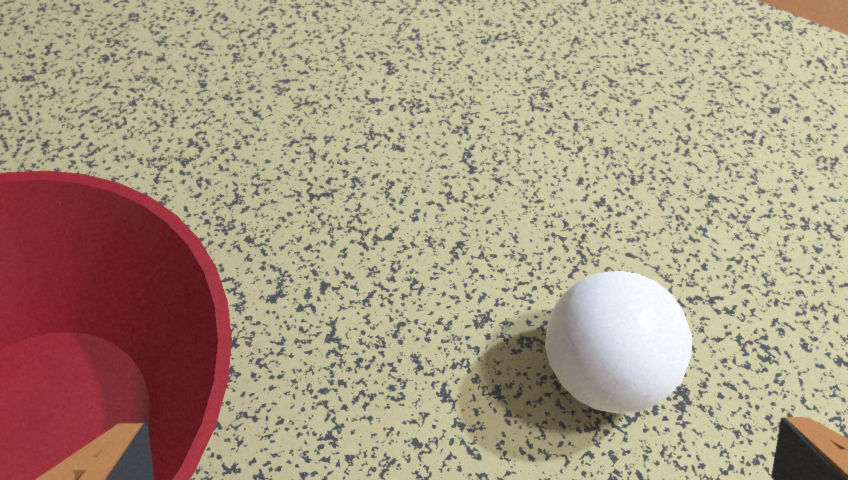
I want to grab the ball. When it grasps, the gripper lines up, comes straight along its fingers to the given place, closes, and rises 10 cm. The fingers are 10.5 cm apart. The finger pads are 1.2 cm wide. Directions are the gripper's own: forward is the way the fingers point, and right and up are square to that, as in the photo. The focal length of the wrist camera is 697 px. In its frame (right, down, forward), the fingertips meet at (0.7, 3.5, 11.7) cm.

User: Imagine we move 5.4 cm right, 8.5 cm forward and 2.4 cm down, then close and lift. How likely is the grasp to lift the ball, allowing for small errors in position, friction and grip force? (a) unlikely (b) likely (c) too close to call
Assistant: b

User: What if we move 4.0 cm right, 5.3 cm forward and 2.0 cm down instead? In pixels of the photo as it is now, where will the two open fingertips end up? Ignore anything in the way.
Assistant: (397, 398) and (813, 394)

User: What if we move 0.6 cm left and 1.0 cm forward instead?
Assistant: (139, 421) and (716, 416)

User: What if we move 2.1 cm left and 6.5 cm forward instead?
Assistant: (158, 308) and (567, 306)

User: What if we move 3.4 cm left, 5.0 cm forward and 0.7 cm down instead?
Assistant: (82, 359) and (525, 356)
